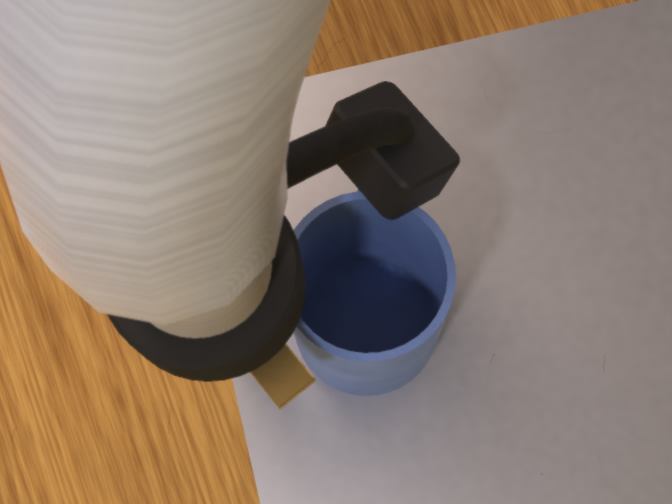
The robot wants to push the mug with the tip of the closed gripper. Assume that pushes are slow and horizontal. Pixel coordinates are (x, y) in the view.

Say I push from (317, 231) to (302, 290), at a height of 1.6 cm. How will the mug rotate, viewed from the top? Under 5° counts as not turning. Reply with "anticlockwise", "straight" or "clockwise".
anticlockwise
